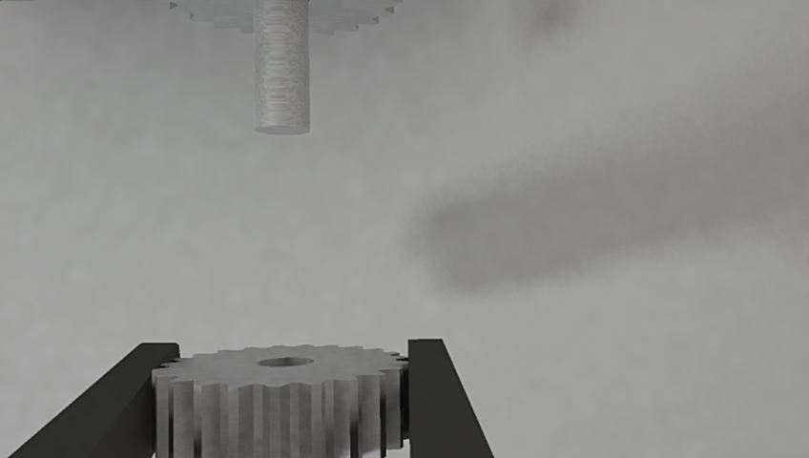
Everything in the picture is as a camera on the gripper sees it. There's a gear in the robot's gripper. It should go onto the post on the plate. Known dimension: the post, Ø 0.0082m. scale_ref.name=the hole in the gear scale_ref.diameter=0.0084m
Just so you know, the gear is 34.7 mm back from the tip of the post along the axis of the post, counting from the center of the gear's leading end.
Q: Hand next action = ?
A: It's lined up and straight, so push it straight on.
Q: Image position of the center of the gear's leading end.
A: (285, 361)
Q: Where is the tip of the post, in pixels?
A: (282, 130)
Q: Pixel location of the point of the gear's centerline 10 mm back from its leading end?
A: (285, 429)
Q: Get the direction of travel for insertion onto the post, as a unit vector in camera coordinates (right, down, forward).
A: [-0.02, -1.00, 0.03]
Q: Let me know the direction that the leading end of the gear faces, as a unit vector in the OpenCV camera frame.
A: [-0.01, -1.00, 0.03]
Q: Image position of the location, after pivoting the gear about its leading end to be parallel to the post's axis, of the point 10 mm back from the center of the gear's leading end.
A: (286, 429)
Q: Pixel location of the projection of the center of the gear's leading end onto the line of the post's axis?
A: (285, 361)
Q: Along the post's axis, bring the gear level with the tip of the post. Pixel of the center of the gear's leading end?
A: (282, 130)
